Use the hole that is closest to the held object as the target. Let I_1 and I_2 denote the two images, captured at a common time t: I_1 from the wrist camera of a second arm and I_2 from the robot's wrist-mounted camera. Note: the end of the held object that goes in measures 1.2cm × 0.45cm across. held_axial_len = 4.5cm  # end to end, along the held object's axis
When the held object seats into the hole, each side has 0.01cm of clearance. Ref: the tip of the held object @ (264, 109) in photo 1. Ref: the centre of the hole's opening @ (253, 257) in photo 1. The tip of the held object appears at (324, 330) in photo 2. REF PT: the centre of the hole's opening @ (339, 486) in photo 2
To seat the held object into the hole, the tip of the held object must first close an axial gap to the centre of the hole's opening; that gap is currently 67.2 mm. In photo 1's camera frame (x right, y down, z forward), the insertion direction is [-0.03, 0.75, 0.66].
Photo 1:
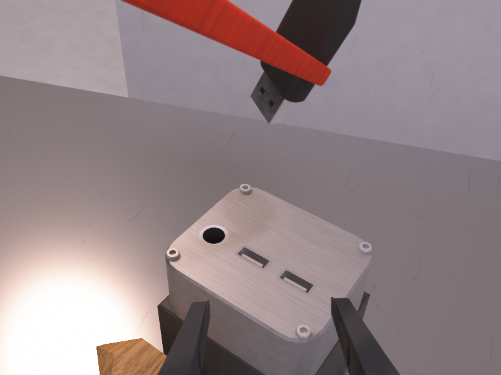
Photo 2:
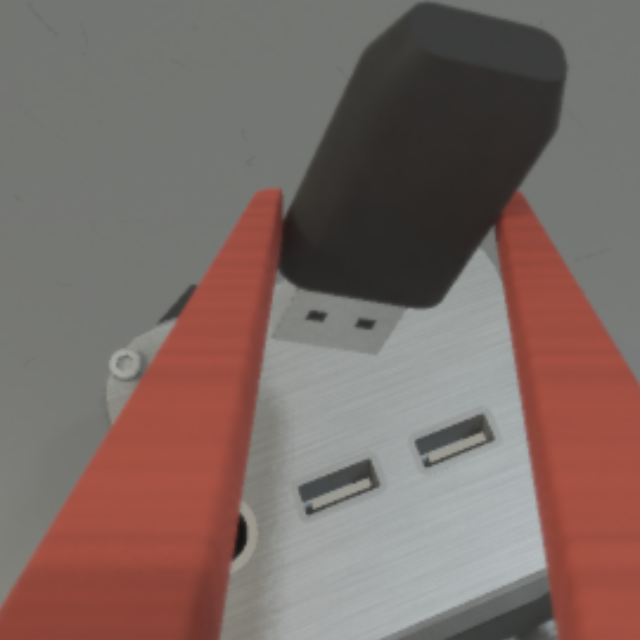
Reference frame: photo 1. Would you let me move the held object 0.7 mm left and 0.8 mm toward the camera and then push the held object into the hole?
No. Tilt the held object's upper end 21° left and 8° away from the camera, pivoting on its tip. Turn it 22° counterclockwise, as seen from its upper end. Then make that move, and slide it straight in.
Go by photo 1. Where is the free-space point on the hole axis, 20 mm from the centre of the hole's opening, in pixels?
(255, 221)
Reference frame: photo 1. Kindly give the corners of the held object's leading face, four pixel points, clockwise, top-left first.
(249, 96), (260, 94), (280, 123), (268, 125)
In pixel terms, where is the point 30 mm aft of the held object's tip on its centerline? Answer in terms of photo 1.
(311, 31)
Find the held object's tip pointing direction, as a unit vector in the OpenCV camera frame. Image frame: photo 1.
[-0.39, 0.58, 0.71]
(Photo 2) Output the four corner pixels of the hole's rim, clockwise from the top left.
(296, 486), (370, 457), (381, 486), (307, 516)
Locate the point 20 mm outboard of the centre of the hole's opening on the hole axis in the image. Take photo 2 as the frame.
(336, 453)
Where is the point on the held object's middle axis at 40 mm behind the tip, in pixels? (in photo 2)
(465, 83)
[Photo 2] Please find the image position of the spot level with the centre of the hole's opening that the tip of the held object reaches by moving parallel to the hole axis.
(337, 479)
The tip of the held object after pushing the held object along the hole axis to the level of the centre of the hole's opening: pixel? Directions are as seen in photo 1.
(255, 256)
